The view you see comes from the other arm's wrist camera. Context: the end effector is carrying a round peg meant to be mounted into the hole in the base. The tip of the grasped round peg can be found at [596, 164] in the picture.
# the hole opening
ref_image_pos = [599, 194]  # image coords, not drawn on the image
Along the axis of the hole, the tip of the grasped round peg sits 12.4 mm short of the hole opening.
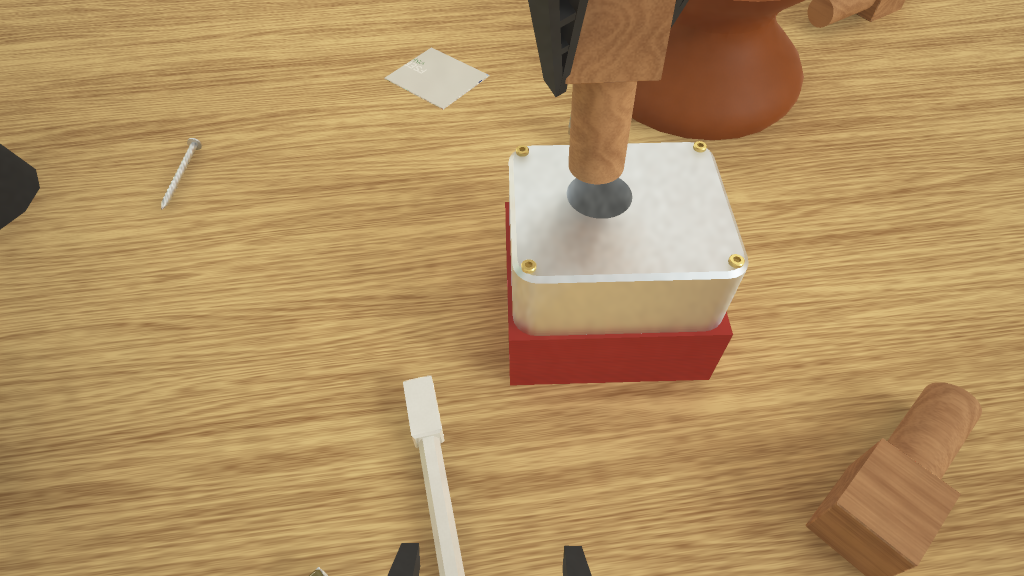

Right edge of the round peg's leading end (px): [624, 167]
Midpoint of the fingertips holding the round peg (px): [606, 55]
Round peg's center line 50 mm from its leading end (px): [609, 31]
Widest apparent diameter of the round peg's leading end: 56 px
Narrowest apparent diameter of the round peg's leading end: 38 px
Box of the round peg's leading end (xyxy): [568, 146, 624, 184]
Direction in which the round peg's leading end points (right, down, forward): [0.03, 0.59, 0.80]
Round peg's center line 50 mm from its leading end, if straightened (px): [614, 31]
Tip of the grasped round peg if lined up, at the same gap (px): [603, 169]
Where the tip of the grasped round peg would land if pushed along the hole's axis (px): [592, 190]
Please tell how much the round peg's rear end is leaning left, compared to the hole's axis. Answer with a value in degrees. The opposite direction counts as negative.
+1
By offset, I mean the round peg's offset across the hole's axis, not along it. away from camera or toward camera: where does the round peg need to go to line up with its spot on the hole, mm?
toward camera, 2 mm
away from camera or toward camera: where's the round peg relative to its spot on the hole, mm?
away from camera, 2 mm
